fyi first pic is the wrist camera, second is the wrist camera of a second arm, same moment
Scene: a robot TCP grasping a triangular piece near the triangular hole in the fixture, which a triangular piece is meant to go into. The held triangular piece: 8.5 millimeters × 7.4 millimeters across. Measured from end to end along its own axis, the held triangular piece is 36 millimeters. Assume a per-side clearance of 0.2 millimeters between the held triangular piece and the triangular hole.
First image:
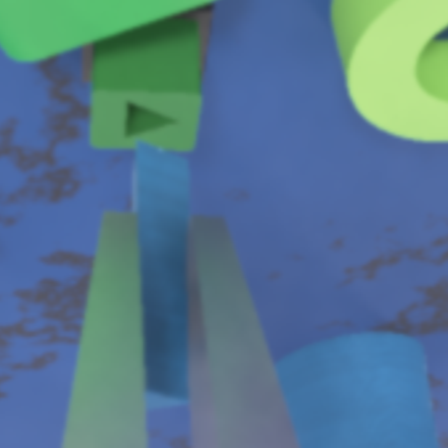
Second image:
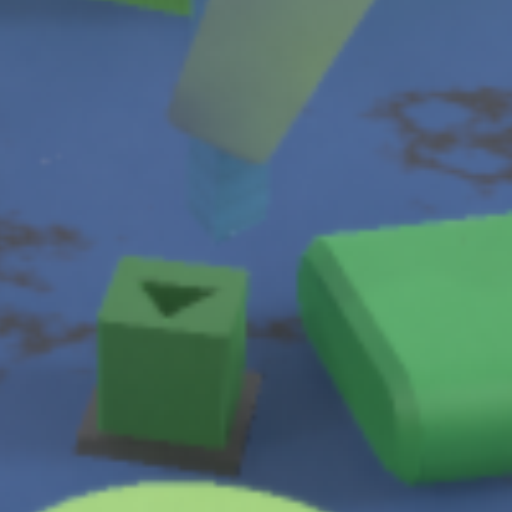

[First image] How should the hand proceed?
Shift the triangular piece 1 mm left and 5 mm farther from the camera. Then guide it straight in.
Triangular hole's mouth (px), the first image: (144, 121)
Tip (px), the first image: (152, 157)
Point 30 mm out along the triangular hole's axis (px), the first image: (143, 306)
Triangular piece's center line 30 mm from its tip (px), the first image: (152, 359)
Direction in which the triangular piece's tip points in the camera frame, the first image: [0.03, -0.86, 0.50]
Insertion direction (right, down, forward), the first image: [0.03, -0.86, 0.50]
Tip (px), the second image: (222, 225)
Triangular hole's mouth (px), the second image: (173, 294)
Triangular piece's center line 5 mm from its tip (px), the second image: (224, 183)
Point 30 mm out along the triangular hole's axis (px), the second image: (180, 45)
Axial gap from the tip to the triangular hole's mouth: 10 mm
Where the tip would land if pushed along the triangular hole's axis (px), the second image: (220, 304)
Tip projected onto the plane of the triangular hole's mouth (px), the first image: (152, 100)
